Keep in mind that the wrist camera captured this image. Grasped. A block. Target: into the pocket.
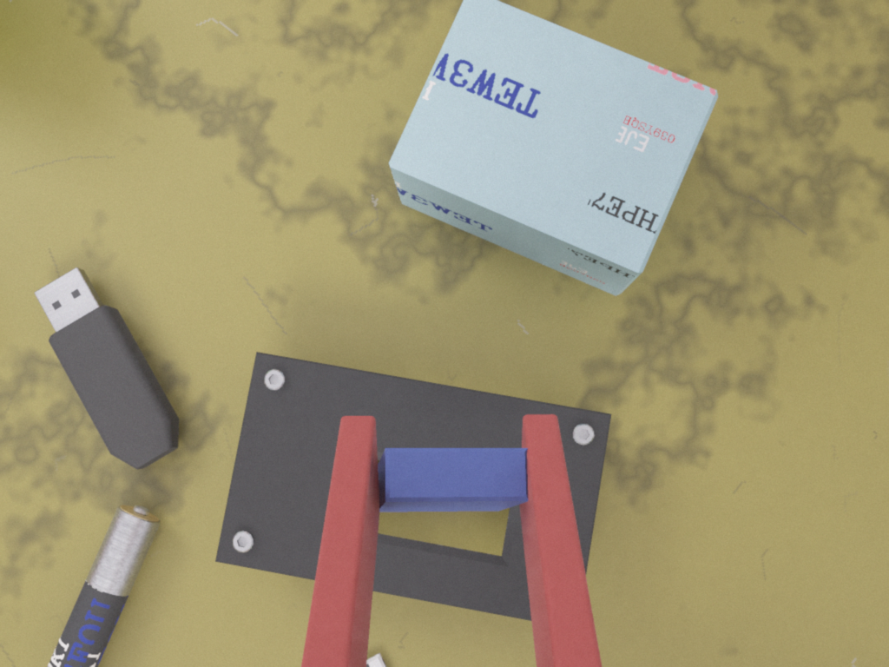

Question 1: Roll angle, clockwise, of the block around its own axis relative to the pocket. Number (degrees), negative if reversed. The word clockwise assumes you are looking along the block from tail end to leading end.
-11

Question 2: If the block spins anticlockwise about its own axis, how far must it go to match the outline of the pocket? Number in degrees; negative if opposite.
-11

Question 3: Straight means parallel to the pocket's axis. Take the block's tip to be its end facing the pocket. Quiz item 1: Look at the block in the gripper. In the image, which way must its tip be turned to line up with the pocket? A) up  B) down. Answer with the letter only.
A

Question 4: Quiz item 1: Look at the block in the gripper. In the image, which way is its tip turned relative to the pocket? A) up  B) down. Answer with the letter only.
B

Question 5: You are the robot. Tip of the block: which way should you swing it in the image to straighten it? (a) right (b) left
a

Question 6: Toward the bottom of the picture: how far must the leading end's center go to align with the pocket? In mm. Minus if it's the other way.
5.1

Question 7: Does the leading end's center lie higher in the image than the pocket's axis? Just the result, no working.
Yes

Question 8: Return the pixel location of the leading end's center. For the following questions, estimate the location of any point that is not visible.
[437, 489]

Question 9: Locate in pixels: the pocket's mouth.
[437, 507]

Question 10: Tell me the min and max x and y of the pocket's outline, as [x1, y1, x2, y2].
[361, 459, 513, 557]

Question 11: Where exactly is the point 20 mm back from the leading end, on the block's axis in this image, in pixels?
[449, 480]

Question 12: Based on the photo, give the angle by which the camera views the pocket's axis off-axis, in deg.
5°

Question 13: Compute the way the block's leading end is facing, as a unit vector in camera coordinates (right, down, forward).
[-0.11, 0.23, 0.97]

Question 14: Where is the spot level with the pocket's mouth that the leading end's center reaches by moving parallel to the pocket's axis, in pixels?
[441, 484]

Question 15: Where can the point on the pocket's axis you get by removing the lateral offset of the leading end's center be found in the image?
[433, 515]
